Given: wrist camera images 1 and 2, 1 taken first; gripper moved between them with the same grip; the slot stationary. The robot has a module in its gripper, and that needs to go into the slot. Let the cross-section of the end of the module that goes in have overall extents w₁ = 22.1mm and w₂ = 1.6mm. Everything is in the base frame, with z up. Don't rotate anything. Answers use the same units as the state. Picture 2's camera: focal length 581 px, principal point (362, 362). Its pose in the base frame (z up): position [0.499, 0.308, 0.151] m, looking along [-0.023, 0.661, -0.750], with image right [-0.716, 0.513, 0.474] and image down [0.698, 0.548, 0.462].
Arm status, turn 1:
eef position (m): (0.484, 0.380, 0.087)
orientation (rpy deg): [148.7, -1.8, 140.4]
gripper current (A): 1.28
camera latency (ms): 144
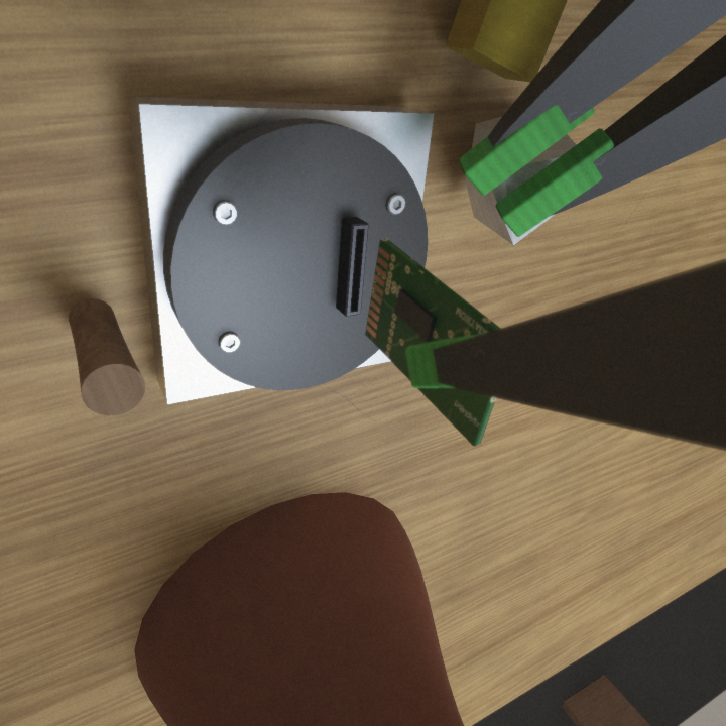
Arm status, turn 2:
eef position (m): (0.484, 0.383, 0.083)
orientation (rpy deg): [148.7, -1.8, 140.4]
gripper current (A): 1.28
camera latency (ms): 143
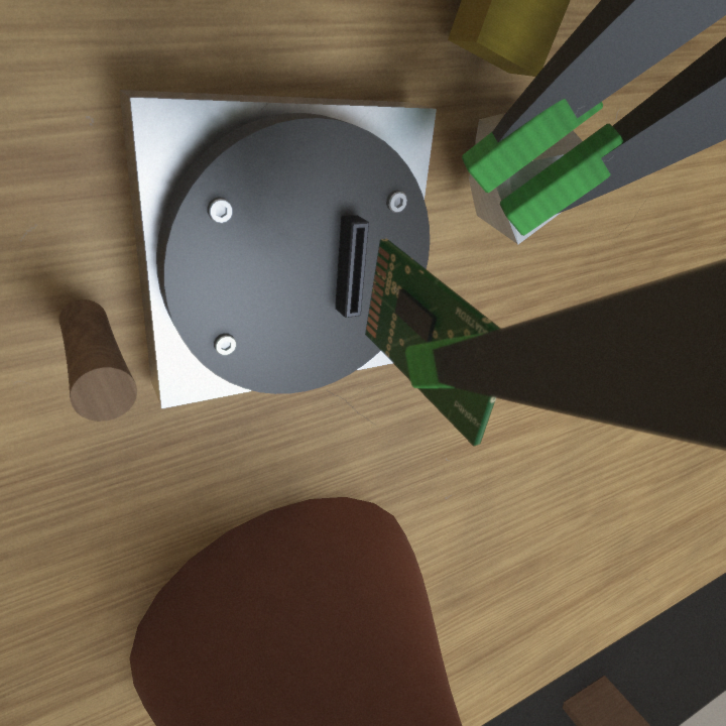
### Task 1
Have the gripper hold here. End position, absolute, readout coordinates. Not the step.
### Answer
(0.484, 0.383, 0.083)
